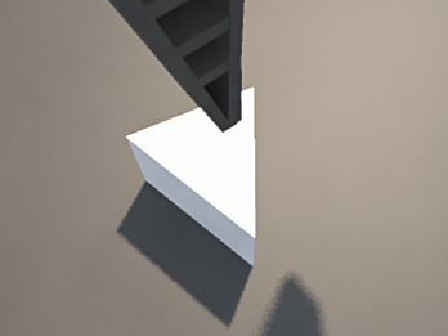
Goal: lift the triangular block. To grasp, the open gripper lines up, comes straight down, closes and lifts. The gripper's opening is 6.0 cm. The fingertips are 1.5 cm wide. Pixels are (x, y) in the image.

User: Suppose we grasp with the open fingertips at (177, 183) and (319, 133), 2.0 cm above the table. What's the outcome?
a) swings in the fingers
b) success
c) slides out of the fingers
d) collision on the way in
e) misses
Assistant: d
